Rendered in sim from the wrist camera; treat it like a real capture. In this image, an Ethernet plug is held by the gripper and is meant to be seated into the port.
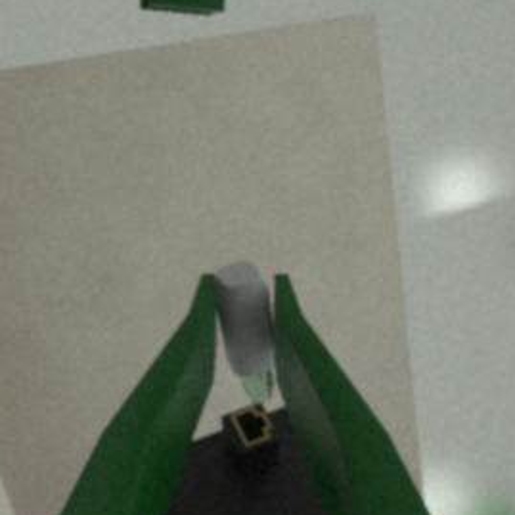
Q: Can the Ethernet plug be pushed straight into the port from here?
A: Not yet. Swing the Ethernet plug's back end 7° right and 5° toward the camera, pivoting on its leading end. Move the Ethernet plug 2.0 mm left and 5.8 mm toward the camera. Then push it straight in.
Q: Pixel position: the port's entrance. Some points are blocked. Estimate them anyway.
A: [250, 426]
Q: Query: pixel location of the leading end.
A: [256, 391]
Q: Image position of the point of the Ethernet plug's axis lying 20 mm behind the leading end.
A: [249, 348]
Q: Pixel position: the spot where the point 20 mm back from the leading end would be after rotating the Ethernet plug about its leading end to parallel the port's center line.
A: [257, 352]
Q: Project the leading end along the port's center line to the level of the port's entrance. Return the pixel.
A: [256, 412]
